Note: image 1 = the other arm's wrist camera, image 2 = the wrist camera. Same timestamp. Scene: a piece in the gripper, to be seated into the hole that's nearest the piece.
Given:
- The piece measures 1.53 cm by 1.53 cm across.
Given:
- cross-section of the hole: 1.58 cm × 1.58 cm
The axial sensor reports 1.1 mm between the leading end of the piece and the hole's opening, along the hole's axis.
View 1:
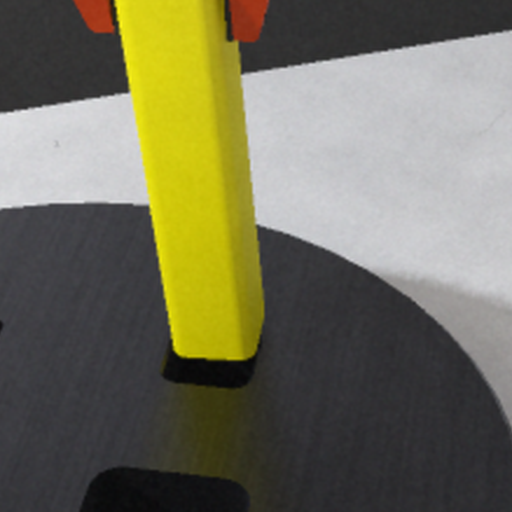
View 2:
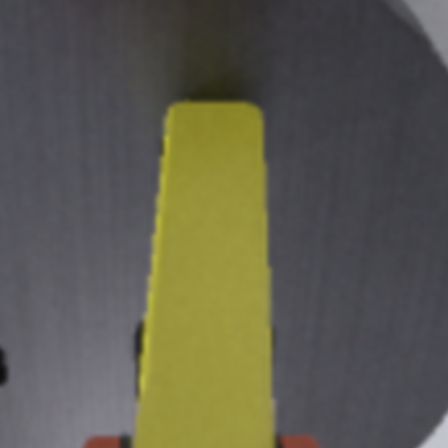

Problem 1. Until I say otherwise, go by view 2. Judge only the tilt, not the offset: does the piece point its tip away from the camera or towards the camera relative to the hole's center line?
towards
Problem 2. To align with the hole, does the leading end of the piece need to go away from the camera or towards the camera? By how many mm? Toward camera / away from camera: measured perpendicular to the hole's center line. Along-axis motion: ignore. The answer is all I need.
6 mm away
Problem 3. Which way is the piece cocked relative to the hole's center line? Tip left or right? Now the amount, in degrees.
4° right
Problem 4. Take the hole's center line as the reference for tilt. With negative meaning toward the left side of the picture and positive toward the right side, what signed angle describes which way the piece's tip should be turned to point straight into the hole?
-4°
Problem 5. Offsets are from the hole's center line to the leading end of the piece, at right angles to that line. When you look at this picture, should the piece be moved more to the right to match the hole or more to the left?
left
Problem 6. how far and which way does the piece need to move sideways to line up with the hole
1 mm left
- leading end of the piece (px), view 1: (219, 329)
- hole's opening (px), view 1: (211, 355)
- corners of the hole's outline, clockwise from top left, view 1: (178, 324), (261, 332), (246, 388), (159, 379)
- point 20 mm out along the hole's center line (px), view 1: (207, 265)
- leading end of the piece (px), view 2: (214, 142)
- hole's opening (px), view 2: (210, 171)
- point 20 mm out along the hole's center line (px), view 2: (215, 238)
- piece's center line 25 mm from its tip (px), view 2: (211, 239)
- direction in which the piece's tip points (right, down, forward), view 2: [0.05, -0.65, 0.76]
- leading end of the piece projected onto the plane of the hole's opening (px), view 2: (213, 138)
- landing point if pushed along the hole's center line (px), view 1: (219, 334)
